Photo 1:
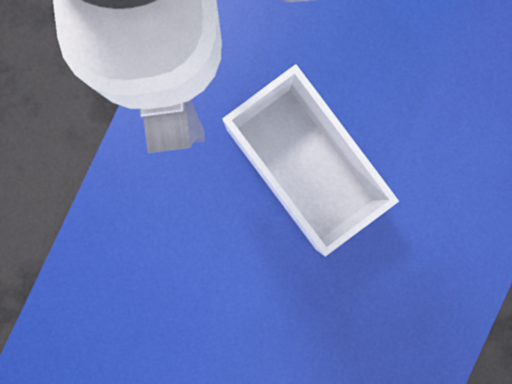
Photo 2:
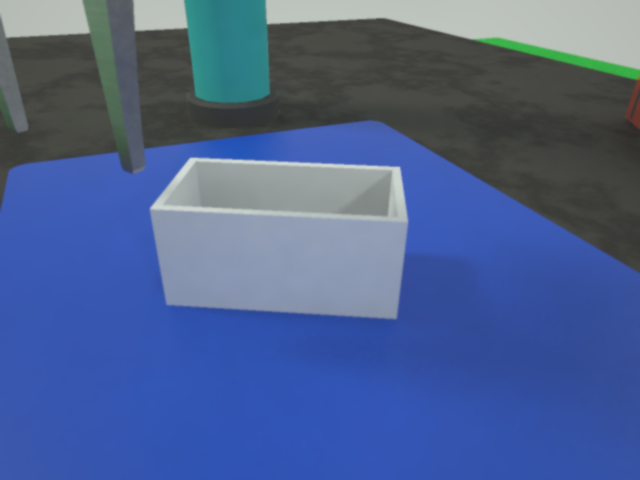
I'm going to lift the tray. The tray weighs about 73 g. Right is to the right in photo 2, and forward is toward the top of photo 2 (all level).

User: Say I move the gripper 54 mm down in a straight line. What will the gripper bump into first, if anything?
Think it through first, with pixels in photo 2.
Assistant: Path of the gripper's tip: (71, 148) to (99, 259)
Height above the table: 77 mm to 23 mm
Nothing is in the way.
Answer: Nothing
